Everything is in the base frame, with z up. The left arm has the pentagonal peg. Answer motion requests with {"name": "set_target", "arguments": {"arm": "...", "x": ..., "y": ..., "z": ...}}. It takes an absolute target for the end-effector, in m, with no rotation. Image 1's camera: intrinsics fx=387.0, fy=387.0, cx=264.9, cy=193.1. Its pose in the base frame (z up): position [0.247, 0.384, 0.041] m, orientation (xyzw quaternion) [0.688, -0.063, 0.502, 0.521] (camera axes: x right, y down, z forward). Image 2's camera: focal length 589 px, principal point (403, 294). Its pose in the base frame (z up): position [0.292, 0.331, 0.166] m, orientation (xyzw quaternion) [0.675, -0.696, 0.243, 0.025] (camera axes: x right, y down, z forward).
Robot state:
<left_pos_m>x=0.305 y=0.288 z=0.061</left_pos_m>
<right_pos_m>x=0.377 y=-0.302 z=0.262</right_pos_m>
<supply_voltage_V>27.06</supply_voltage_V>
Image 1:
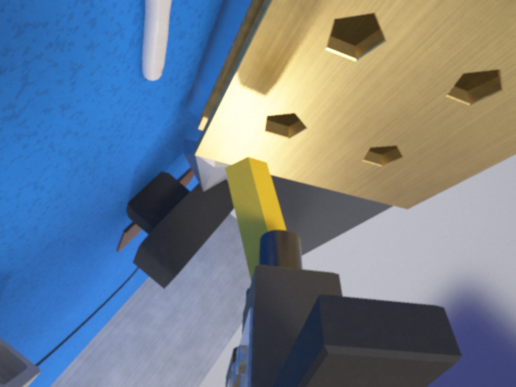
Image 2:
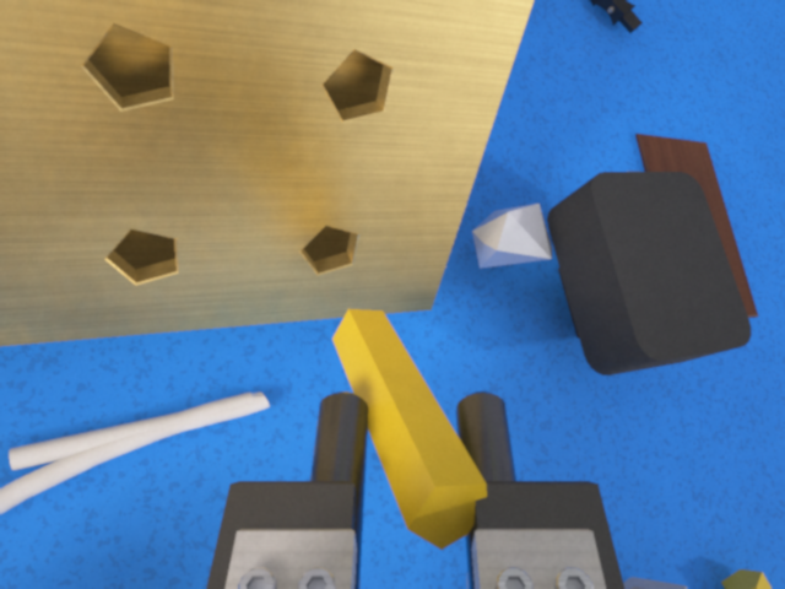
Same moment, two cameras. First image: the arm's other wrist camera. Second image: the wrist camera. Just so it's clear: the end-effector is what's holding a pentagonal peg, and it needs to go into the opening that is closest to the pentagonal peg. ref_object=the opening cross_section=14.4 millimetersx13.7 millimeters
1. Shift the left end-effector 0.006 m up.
{"name": "set_target", "arguments": {"arm": "left", "x": 0.305, "y": 0.288, "z": 0.067}}
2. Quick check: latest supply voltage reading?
27.06 V
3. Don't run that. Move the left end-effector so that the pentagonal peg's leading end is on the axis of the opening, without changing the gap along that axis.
{"name": "set_target", "arguments": {"arm": "left", "x": 0.310, "y": 0.293, "z": 0.070}}
